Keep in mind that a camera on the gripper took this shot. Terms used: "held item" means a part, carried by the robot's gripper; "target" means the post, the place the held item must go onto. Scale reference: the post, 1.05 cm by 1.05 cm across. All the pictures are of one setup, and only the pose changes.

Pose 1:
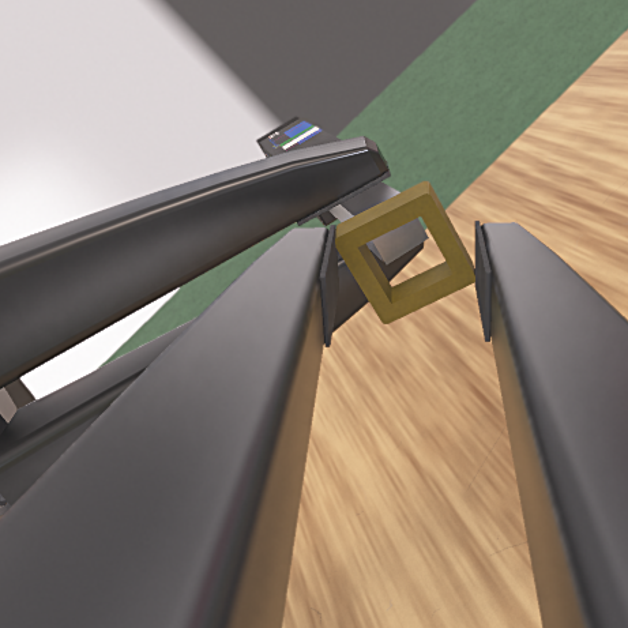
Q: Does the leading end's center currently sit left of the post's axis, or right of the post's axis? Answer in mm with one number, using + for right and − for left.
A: 0

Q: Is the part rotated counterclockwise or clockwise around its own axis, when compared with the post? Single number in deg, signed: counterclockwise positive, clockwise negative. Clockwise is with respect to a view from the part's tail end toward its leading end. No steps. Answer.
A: 0

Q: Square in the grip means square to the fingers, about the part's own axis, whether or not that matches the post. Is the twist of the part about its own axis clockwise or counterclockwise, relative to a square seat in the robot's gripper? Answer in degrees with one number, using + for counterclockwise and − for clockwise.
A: 26

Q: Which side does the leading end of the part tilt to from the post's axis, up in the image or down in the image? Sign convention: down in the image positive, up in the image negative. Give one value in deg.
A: -10

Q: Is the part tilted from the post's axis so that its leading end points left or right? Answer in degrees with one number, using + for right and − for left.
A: 15

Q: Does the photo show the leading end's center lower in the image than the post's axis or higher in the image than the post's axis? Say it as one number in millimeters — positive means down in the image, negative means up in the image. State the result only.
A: 2
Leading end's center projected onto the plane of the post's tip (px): (397, 239)

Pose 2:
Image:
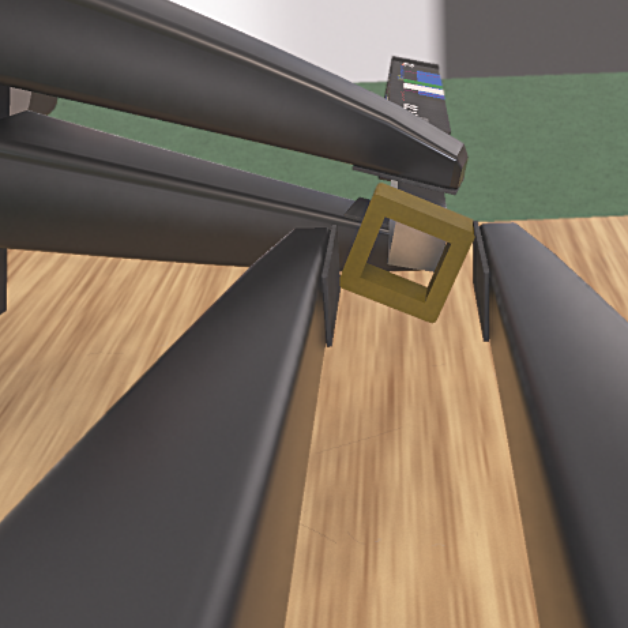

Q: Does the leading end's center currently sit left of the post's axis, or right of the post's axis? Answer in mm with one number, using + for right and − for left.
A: -2

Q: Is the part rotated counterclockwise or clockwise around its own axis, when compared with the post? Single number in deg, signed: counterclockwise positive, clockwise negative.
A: -11

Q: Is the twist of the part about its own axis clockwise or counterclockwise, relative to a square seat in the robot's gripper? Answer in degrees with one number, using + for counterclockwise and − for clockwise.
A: -23

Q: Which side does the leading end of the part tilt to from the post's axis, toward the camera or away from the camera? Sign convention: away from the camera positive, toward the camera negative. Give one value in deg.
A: 1

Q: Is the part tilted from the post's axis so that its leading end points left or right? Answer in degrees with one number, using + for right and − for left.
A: 5

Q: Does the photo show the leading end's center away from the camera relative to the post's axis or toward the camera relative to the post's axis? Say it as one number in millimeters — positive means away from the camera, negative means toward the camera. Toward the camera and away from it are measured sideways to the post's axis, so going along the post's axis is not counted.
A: 0
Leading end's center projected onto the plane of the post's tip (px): (408, 243)

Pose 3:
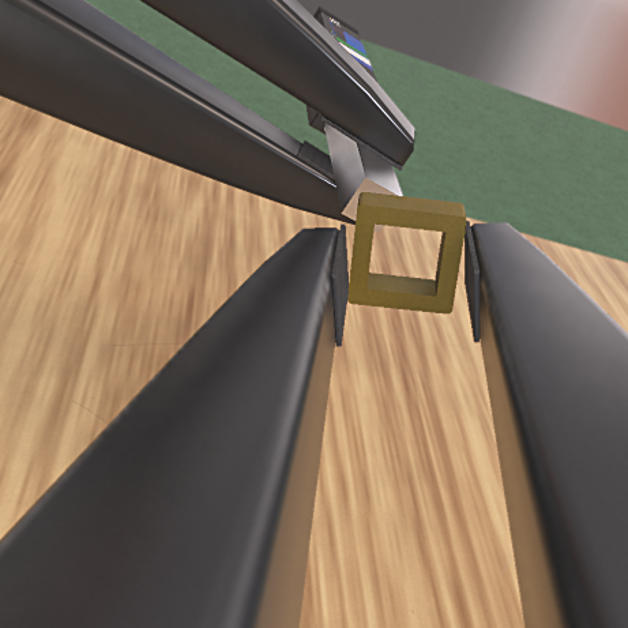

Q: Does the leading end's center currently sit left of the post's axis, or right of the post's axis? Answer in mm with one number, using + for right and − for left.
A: 4

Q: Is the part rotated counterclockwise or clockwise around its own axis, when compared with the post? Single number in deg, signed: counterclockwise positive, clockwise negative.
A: 26

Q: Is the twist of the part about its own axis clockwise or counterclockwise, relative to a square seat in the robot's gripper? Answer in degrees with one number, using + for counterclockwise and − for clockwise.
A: -9

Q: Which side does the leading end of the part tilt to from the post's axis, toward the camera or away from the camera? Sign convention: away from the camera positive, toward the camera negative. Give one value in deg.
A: 7

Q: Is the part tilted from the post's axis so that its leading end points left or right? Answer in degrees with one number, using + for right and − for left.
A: 7

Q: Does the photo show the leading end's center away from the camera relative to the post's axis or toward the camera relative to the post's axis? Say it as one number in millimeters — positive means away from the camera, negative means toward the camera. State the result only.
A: -4
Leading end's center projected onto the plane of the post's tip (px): (386, 183)

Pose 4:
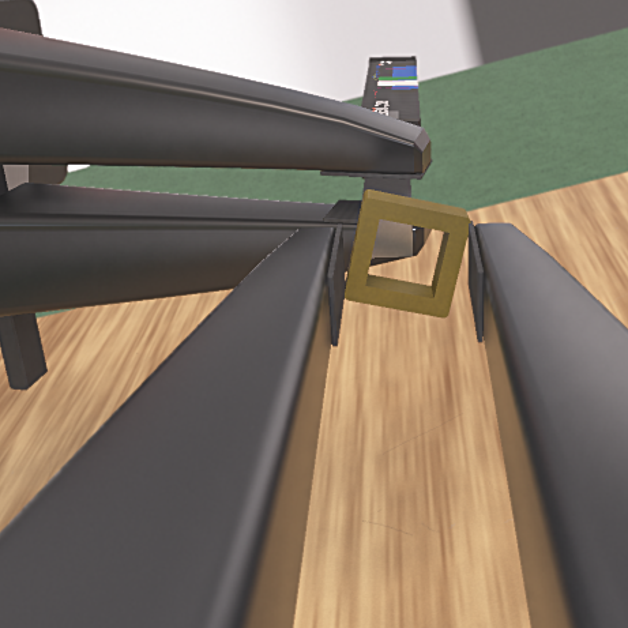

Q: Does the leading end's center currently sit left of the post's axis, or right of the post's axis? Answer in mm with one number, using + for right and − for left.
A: 4

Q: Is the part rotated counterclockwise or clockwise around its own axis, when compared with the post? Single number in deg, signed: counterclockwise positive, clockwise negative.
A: -14

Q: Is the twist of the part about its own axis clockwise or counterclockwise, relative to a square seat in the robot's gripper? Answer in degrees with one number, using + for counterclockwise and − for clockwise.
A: -14

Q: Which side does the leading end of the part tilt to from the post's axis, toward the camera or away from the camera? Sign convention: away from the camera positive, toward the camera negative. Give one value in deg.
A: 6

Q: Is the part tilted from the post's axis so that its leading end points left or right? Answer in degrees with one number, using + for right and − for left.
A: -2
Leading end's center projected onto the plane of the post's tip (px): (405, 233)

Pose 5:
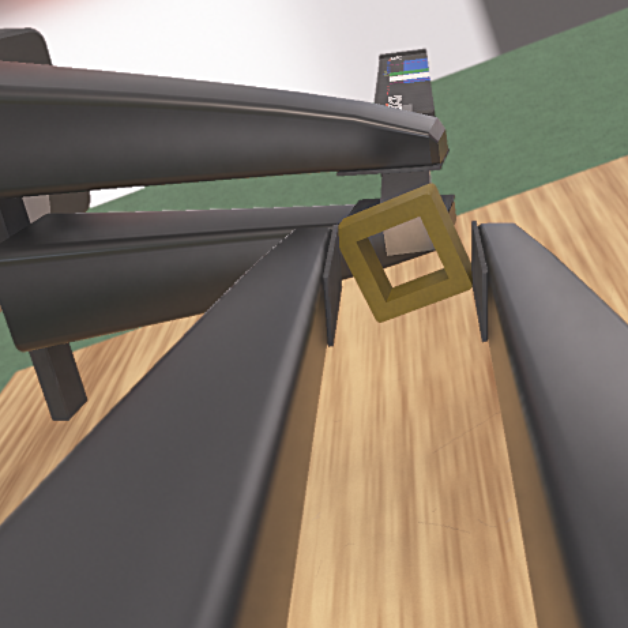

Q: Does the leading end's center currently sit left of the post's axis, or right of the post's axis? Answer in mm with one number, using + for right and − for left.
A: 0

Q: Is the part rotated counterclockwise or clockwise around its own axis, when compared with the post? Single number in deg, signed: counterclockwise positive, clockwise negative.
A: 18

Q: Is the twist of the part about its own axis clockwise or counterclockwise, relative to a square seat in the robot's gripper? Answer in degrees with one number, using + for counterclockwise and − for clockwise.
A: 23

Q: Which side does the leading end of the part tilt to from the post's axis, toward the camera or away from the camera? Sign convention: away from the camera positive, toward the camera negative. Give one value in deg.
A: 3

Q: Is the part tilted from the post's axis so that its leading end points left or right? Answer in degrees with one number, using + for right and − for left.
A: 9

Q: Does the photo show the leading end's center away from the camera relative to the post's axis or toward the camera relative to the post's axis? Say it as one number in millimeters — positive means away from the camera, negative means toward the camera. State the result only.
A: 2
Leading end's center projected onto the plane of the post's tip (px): (408, 239)

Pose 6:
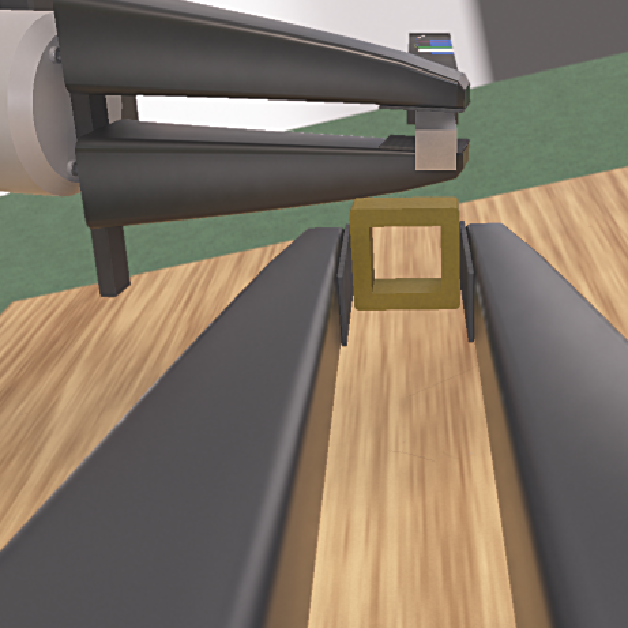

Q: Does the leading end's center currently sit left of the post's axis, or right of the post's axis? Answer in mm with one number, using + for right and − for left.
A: -7

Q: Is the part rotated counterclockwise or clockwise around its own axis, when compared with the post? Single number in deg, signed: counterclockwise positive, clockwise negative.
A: 1

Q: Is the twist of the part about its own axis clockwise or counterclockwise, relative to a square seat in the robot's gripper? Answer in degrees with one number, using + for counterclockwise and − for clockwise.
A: 0

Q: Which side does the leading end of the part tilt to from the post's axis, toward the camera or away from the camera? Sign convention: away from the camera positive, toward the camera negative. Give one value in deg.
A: 2

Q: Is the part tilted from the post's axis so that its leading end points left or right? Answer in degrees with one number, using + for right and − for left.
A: 1

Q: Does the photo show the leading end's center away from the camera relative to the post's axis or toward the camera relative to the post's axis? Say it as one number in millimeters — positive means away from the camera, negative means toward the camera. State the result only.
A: 5
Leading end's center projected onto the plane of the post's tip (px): (409, 170)

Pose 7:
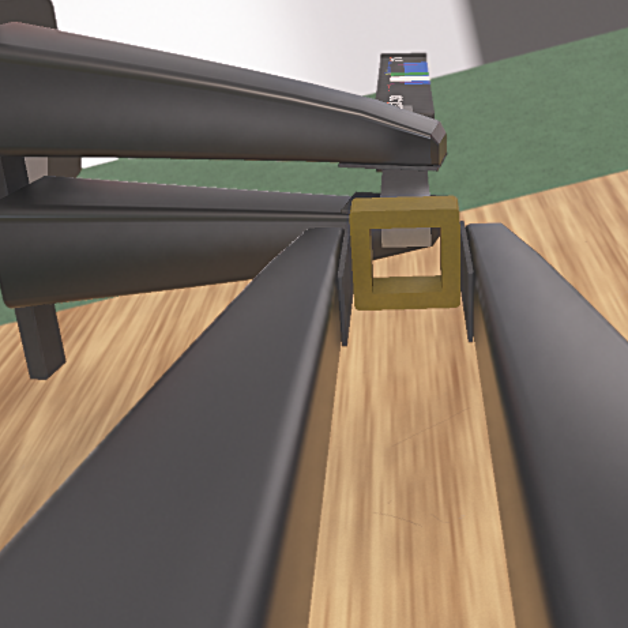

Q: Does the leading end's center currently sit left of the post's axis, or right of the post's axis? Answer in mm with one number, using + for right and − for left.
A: 0

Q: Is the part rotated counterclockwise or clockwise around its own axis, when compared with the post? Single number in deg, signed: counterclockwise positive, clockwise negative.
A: 0

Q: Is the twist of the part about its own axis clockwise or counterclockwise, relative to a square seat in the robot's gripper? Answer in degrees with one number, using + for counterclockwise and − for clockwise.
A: 0

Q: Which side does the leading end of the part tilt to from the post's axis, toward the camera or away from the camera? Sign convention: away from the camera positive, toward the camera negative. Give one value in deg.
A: 0

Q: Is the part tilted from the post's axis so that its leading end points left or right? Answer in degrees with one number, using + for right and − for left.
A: 0

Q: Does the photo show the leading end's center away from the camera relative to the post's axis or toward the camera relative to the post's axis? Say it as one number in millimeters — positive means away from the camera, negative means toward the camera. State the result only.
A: 0
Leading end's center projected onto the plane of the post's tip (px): (405, 224)
